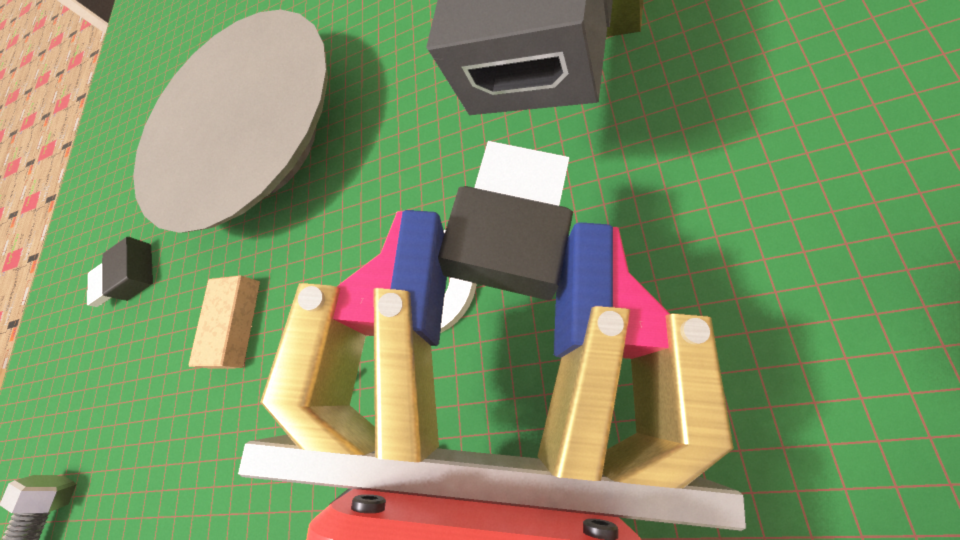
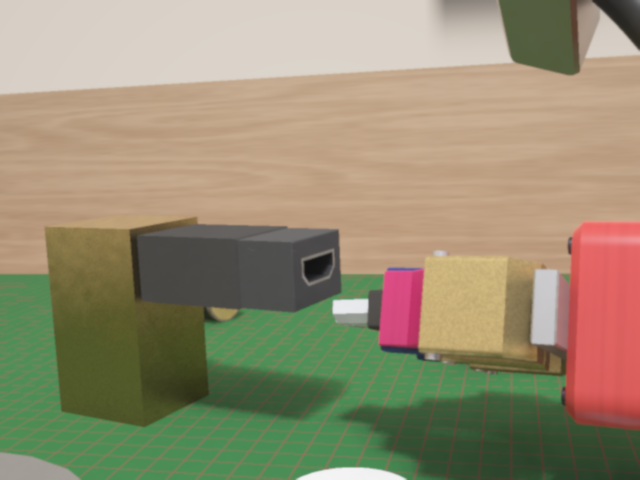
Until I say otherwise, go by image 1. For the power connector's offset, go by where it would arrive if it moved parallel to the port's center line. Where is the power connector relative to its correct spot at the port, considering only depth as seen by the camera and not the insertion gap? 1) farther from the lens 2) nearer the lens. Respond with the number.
1

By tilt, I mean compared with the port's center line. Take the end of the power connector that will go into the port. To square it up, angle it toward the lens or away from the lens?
Toward the lens

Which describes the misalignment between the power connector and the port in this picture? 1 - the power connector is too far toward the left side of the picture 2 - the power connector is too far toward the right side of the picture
2

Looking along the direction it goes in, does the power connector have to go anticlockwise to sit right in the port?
Yes

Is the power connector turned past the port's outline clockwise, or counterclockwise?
clockwise

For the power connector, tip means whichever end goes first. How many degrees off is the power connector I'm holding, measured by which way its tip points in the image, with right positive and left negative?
4°

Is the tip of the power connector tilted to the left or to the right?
The tip is tilted to the right.

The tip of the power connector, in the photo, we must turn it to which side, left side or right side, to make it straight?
left
